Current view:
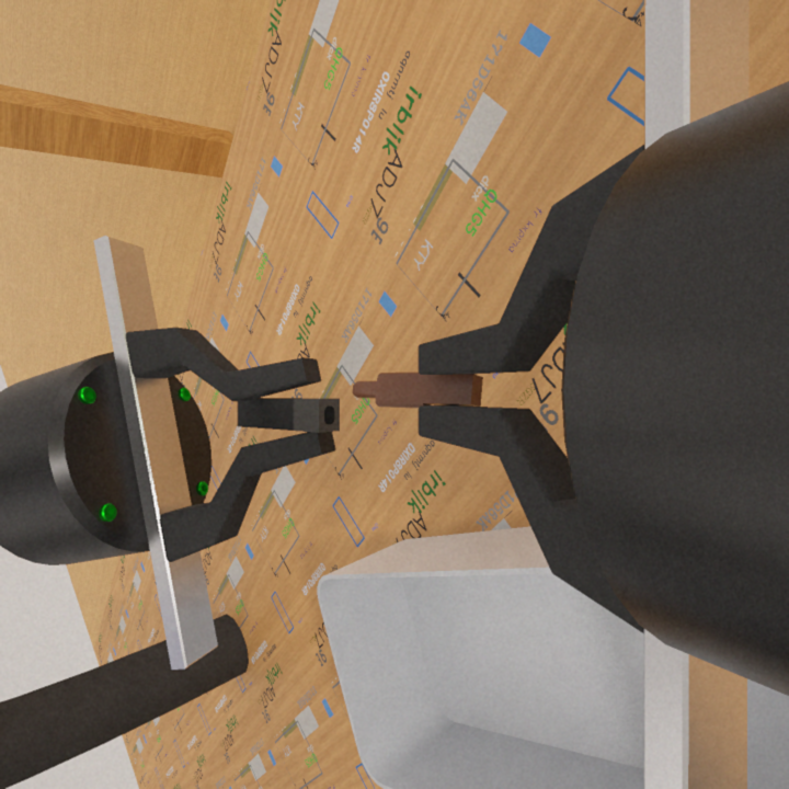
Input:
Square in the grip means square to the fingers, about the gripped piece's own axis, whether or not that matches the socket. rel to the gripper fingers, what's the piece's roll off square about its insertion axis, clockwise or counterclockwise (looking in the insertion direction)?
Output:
clockwise
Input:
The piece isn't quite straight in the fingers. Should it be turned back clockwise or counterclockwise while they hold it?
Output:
It should be turned back counterclockwise, 8 degrees.
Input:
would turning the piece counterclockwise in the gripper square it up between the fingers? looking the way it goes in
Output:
yes
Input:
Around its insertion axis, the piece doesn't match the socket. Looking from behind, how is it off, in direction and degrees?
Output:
Clockwise by 8°
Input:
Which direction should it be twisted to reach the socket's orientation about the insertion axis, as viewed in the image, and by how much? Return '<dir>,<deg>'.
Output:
counterclockwise,8
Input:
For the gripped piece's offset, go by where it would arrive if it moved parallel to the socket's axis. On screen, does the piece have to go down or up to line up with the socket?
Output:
Down
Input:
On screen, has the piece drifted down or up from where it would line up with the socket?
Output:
Up
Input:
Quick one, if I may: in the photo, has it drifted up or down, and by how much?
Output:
Up, 6.9 mm
